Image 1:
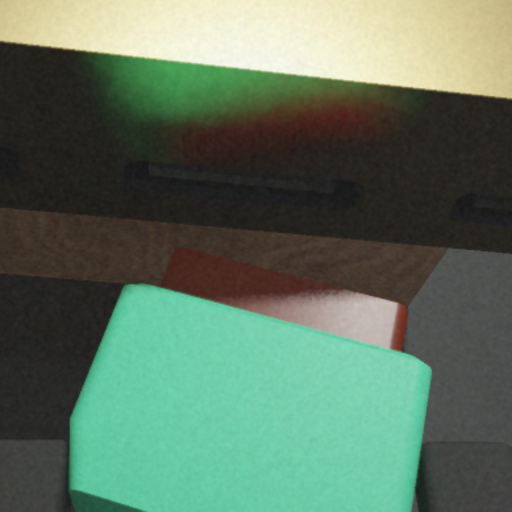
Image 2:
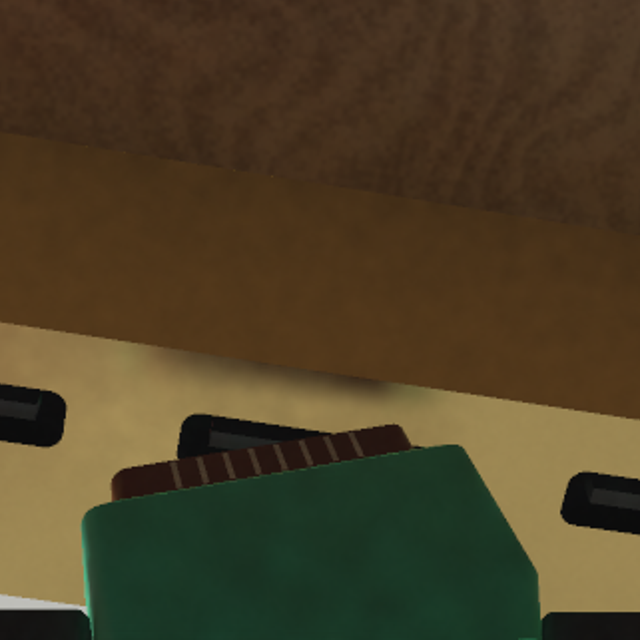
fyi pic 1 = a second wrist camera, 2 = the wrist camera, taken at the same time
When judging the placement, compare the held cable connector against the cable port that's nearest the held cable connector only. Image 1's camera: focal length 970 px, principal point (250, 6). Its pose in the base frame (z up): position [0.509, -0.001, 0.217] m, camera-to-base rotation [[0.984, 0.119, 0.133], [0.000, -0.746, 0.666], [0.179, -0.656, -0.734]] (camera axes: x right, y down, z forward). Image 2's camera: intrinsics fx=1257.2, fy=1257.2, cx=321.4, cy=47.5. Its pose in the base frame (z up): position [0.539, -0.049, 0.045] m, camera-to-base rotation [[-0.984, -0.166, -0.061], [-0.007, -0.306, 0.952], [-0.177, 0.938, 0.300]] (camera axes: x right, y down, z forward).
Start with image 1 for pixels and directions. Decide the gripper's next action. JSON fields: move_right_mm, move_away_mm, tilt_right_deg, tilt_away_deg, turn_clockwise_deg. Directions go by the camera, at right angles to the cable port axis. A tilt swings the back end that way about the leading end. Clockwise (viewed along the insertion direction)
{"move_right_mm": -5.0, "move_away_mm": -5.9, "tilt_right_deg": 15, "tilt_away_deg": 4, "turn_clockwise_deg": 9}
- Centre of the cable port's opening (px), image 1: (243, 186)
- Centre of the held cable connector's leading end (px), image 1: (288, 286)
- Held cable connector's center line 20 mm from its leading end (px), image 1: (239, 462)
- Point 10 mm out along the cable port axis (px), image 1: (242, 266)
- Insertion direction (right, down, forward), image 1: [0.00, -0.75, 0.67]
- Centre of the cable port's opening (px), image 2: (317, 459)
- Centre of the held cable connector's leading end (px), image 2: (261, 470)
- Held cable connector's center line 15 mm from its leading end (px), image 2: (304, 590)
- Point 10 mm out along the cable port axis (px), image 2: (318, 526)
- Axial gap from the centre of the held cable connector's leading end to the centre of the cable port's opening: 10 mm
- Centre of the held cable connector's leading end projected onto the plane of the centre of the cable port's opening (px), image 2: (265, 409)
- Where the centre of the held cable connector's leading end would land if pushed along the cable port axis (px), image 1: (285, 211)
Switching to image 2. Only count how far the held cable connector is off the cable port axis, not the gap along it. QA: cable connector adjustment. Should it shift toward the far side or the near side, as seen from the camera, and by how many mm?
Far side, 6 mm
